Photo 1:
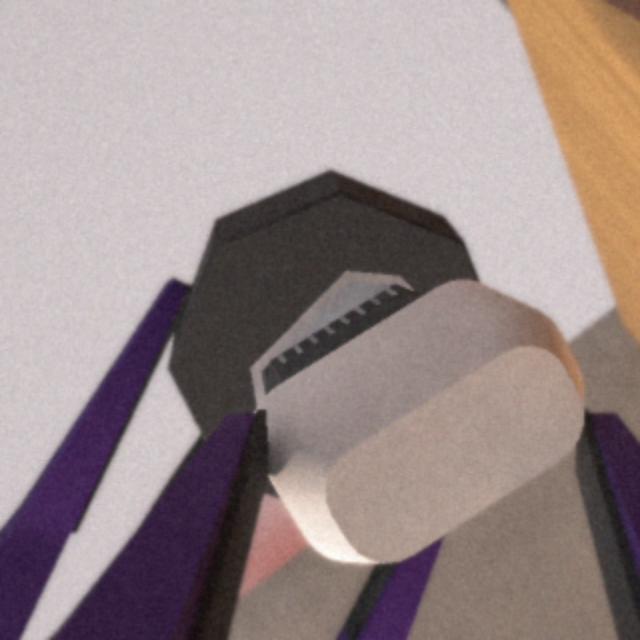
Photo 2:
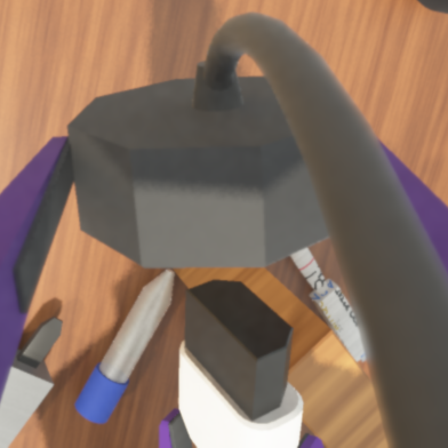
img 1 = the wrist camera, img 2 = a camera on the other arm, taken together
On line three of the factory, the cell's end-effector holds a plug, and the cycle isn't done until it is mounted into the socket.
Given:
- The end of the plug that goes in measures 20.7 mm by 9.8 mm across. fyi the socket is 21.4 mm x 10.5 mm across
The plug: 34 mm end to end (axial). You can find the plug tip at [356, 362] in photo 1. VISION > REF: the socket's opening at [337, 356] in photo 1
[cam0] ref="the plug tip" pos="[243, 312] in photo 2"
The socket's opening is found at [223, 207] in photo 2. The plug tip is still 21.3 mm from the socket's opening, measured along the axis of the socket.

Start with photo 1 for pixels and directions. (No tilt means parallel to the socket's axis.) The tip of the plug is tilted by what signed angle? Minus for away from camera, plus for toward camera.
-3°

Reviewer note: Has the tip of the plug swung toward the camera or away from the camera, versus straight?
The tip has swung 3° away from the camera.

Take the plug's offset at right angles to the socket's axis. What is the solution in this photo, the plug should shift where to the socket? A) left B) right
A

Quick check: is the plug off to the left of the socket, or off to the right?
It's off to the right.

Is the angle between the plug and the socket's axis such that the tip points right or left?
Left

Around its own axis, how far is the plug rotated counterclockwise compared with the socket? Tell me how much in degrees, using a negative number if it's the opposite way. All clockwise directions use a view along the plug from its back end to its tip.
-17

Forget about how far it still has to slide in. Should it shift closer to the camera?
No

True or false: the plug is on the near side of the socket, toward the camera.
True

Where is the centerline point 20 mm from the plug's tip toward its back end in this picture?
[409, 411]

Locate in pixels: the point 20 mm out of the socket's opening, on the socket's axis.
[350, 412]

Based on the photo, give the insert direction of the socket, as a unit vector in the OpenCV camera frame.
[-0.15, -0.37, 0.92]

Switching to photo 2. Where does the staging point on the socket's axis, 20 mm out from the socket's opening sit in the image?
[230, 323]

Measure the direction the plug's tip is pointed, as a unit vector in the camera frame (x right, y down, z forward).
[0.03, -0.89, -0.46]

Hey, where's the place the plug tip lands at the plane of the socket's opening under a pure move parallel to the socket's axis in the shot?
[237, 194]

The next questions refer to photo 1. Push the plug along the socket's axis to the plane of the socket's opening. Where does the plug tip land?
[341, 308]

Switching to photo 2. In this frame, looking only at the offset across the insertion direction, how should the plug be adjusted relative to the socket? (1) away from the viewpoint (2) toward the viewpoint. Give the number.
2

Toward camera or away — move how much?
5 mm toward the camera.
